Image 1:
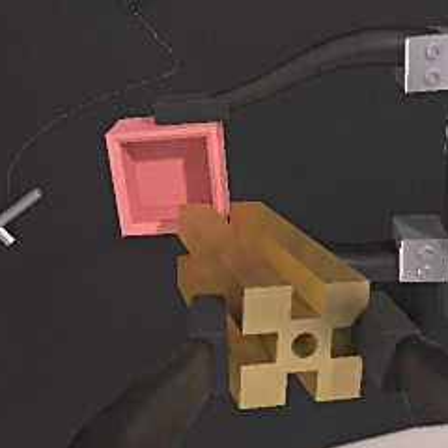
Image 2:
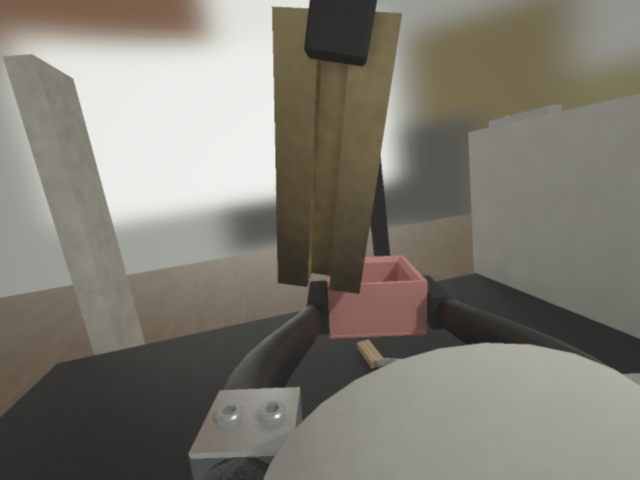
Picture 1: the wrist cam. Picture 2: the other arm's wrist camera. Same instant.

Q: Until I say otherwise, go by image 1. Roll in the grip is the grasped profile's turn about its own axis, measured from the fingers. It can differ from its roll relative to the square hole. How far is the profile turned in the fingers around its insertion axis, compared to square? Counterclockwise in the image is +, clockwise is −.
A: -2°

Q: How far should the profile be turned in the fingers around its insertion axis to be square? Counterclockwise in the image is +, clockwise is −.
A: 2°

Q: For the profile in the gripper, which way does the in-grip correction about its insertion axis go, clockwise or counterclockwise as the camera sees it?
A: counterclockwise

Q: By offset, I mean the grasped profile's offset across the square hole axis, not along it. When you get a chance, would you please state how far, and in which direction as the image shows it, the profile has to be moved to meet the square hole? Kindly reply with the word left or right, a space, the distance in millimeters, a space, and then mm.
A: left 24.5 mm

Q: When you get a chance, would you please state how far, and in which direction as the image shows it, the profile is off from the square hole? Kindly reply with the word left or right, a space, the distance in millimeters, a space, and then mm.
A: right 24.5 mm

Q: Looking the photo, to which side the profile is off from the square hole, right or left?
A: Right

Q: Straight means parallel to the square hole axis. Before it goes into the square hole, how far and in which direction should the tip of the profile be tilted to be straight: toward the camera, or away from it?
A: 13° toward the camera

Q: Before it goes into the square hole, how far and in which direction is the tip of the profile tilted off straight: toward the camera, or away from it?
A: 13° away from the camera

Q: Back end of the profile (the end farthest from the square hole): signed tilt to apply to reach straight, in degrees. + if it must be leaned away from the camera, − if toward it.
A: 13°

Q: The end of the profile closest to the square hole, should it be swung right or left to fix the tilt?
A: It should be swung right.

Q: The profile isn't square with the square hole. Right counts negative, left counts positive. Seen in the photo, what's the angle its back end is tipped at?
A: -15°

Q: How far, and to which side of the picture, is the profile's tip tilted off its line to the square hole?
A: 15° to the left

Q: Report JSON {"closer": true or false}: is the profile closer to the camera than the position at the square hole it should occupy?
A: {"closer": false}

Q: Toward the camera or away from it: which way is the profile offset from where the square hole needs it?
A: Away

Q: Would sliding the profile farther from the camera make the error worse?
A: Yes

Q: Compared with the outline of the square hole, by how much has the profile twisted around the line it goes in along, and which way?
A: Clockwise, 7°.

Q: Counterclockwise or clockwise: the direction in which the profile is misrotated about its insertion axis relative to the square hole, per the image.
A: clockwise

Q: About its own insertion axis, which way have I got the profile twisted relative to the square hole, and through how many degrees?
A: Clockwise, through 7 degrees.
